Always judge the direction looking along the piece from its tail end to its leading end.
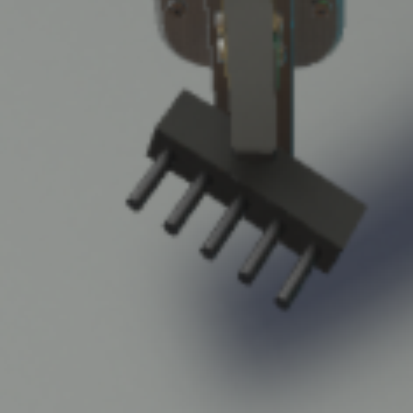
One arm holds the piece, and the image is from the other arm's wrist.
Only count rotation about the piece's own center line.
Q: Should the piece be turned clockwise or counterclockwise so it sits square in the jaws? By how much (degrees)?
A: Clockwise, 19°
